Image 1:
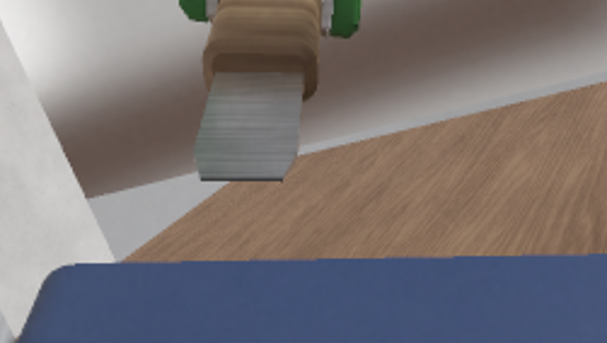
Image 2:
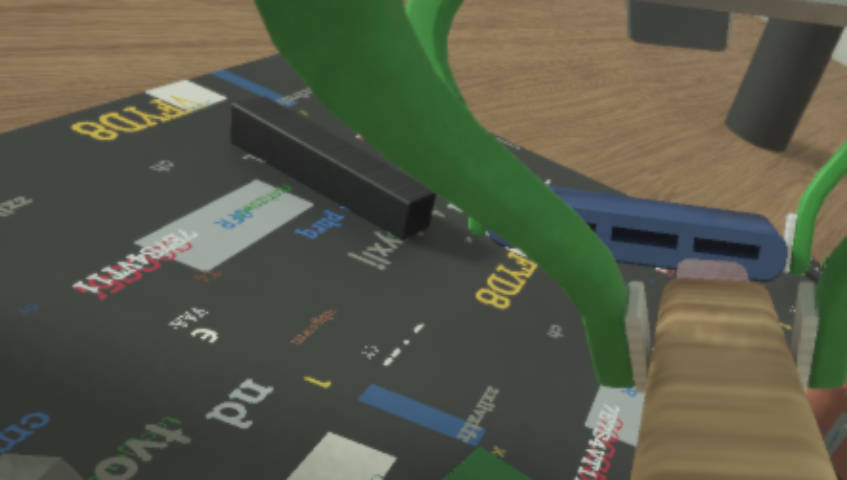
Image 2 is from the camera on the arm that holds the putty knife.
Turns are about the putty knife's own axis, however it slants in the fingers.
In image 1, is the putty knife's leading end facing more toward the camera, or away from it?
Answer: Toward
